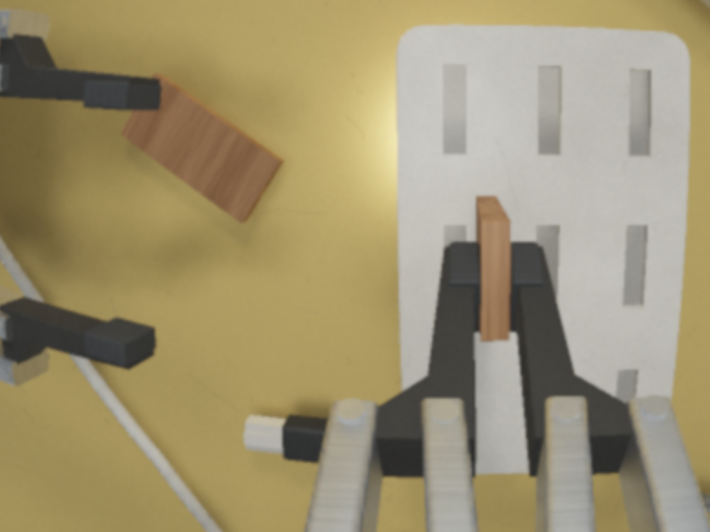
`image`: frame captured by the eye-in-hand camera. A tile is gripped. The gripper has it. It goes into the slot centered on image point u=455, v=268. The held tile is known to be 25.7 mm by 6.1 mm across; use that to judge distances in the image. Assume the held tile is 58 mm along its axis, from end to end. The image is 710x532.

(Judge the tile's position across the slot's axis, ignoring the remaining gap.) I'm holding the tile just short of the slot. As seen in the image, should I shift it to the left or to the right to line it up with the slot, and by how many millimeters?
To the left, 9.1 mm
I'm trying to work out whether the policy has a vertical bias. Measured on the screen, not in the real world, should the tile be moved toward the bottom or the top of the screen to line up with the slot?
Bottom
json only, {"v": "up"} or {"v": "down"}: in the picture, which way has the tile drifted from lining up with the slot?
{"v": "up"}
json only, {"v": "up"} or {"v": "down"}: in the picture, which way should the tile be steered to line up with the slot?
{"v": "down"}
